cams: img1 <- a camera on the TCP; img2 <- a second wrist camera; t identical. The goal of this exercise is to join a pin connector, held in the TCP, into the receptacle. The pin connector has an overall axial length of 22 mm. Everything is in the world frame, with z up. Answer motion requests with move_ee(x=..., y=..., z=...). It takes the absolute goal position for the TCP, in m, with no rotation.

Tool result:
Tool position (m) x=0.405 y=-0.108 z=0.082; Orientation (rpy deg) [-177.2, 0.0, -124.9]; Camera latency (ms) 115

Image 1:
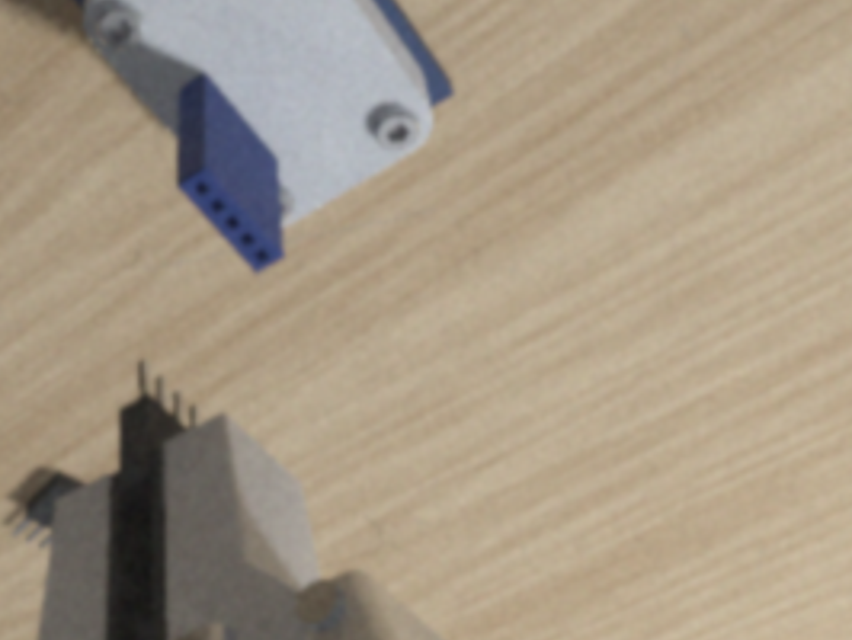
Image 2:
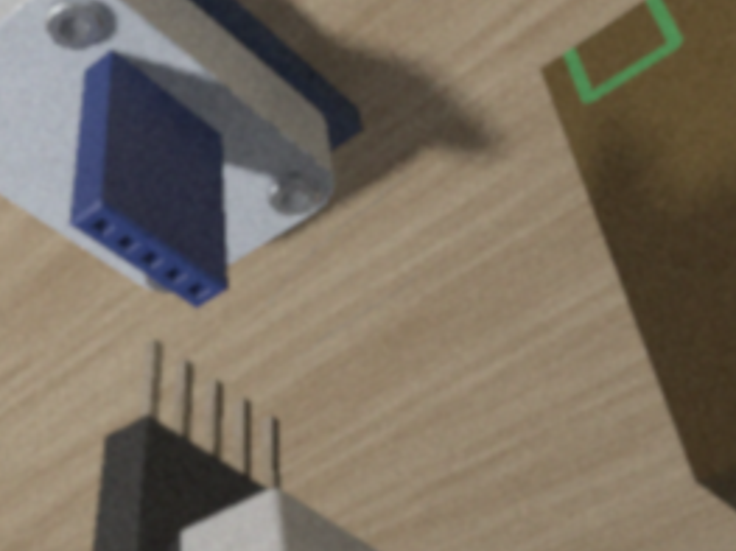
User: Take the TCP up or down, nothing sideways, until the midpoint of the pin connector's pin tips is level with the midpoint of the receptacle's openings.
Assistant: move_ee(x=0.405, y=-0.108, z=0.059)
